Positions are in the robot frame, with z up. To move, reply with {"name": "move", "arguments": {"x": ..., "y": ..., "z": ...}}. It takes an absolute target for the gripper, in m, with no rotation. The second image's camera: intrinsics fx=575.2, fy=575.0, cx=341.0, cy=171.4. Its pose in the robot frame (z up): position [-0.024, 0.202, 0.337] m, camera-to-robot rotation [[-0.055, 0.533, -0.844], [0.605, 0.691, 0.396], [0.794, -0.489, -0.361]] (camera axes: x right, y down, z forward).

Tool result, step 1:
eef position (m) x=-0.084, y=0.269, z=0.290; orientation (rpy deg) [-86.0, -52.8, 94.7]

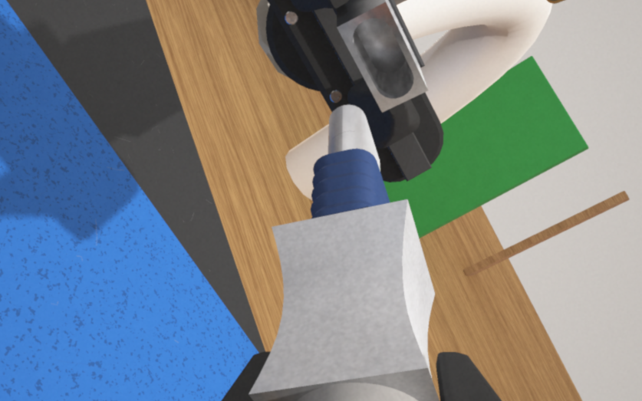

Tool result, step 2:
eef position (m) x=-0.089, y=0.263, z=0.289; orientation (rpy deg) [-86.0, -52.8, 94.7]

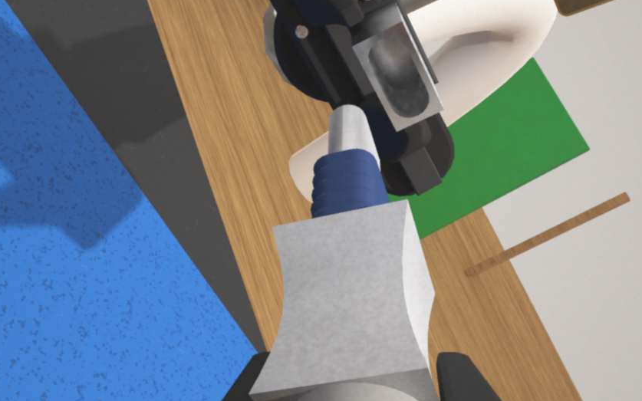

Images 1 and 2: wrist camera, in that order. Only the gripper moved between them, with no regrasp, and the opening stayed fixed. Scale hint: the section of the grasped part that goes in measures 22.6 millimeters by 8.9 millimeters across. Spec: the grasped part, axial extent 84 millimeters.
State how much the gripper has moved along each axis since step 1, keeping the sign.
x=-0.005, y=-0.006, z=-0.001
